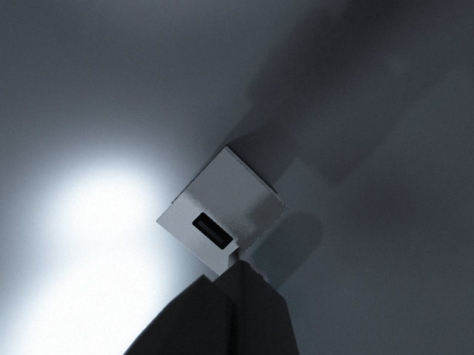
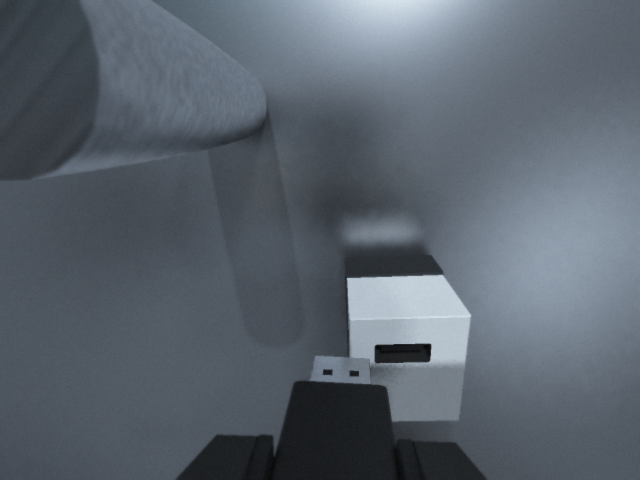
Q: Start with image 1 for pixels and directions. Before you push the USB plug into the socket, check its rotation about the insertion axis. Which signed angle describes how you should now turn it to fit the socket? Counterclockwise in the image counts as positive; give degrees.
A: +3°
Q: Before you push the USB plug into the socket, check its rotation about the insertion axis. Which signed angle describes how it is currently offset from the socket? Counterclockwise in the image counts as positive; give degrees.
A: -3°
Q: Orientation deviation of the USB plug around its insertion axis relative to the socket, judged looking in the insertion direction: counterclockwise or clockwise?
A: clockwise
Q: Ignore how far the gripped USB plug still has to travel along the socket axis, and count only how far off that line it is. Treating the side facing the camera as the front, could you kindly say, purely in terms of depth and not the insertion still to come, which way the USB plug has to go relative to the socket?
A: Toward the front
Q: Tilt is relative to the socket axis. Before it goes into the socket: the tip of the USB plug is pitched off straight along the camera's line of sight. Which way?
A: Toward the lens
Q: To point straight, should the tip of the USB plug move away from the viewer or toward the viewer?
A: away
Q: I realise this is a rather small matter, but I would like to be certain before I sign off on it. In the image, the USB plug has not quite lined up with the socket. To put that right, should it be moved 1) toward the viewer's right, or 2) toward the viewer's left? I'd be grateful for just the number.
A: 2
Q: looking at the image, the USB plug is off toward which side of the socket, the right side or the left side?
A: the right side
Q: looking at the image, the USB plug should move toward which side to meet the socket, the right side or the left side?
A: the left side
